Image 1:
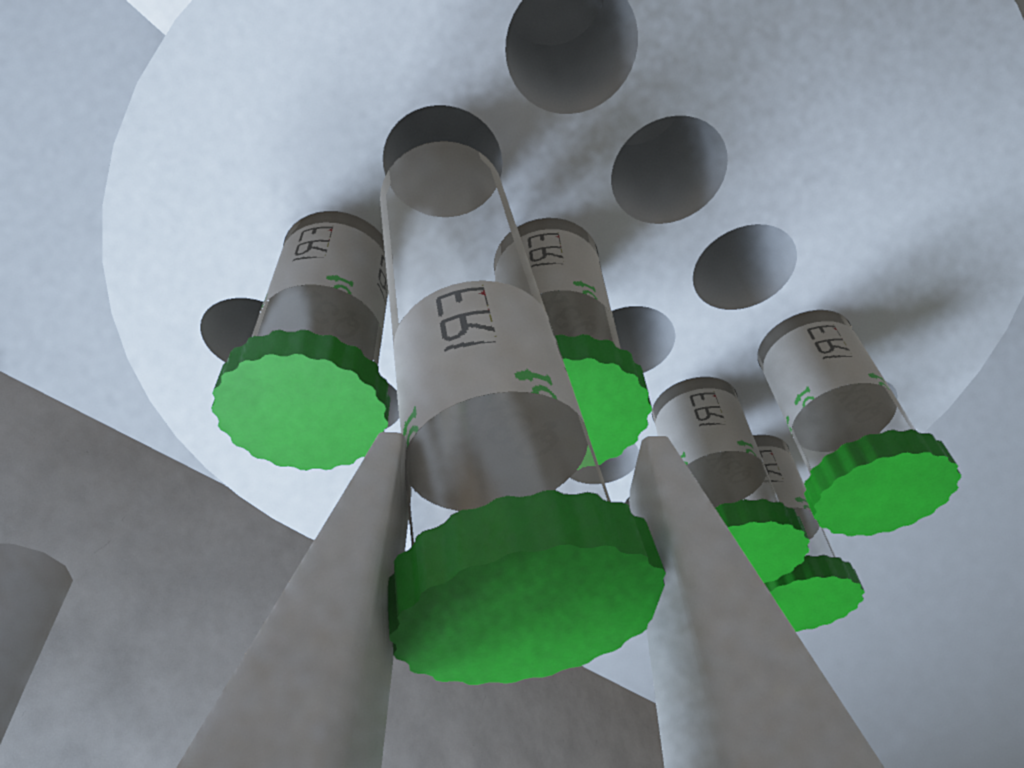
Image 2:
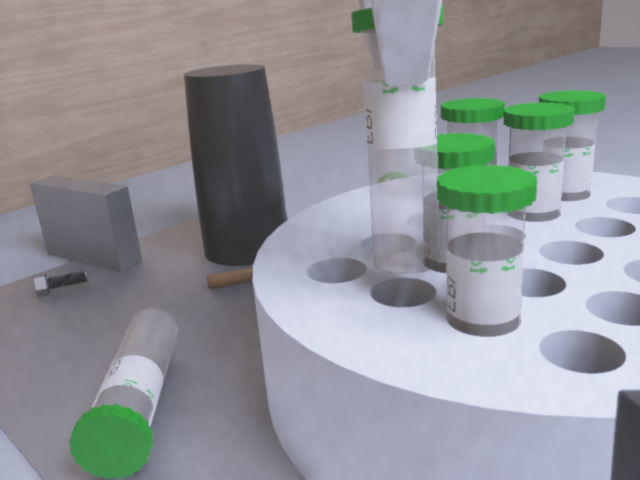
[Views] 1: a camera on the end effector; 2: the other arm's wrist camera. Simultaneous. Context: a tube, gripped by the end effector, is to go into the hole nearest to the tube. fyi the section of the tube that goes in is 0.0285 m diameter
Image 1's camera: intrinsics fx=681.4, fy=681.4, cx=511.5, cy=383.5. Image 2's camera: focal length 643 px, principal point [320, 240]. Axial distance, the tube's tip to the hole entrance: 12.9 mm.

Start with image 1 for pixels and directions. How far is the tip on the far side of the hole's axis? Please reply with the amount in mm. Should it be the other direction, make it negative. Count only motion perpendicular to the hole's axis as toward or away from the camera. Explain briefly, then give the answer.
Image 1: tip at [442, 198], hole at [442, 164]
Image 2: tip at [406, 264], hole at [403, 291]
Let g be the gap along the axis, d the offset away from image 1's camera, and s the offset to the right in image 1
s ≈ 0.2 mm
In image 1 it looks 7.5 mm out along the axis: 0.45 g + 0.89 d = 7.5
In image 2 it looks 11.7 mm out along the axis: 0.89 g + 0.03 d + 0.45 s = 11.7
Solving: g = 13.0 mm, d = 1.9 mm
Answer: 1.9

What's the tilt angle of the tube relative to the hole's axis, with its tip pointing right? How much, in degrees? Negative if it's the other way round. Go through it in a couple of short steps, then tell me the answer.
Tip at [442, 198]
50 mm back along its center line: [472, 338]
If it were straight, that would be at [435, 337]
The difference has a component of 36.8 px right
At about 5.54 px/mm, that's 36.8 / 5.54 = 6.6 mm
Its rear end leans asin(6.6 / 50) = 8° that way, so its tip points left
Answer: -8
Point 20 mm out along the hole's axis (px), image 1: [440, 206]
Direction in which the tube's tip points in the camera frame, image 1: [-0.18, -0.70, 0.69]
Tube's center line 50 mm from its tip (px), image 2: [402, 149]
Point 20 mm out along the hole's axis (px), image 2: [401, 250]
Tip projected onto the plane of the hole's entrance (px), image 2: [407, 291]
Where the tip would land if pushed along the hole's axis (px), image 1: [443, 172]
